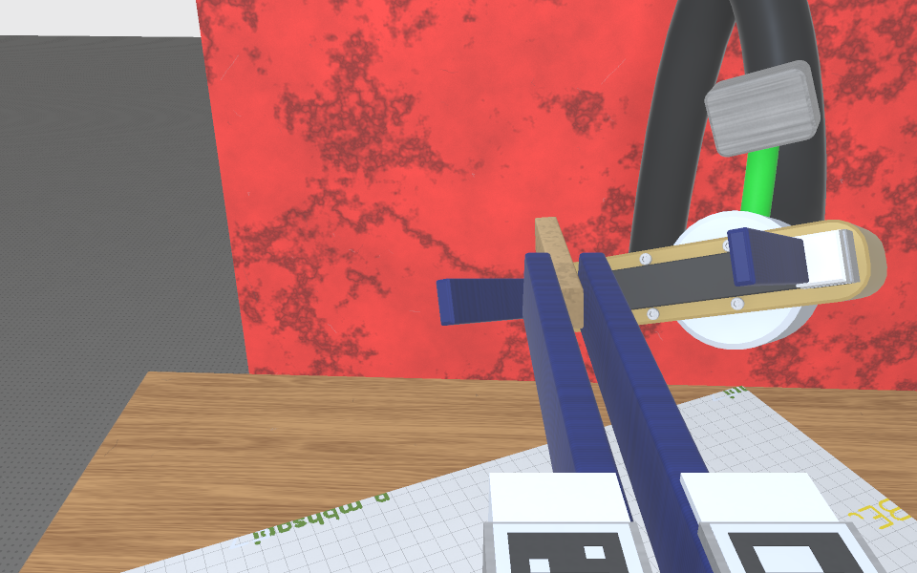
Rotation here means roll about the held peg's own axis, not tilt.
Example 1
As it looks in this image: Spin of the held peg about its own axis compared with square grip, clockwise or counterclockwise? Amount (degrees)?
4.1 degrees counterclockwise

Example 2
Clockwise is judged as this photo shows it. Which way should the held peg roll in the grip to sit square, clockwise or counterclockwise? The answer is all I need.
clockwise

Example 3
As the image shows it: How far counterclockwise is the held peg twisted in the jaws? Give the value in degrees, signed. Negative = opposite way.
4.1

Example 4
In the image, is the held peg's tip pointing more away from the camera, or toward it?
away
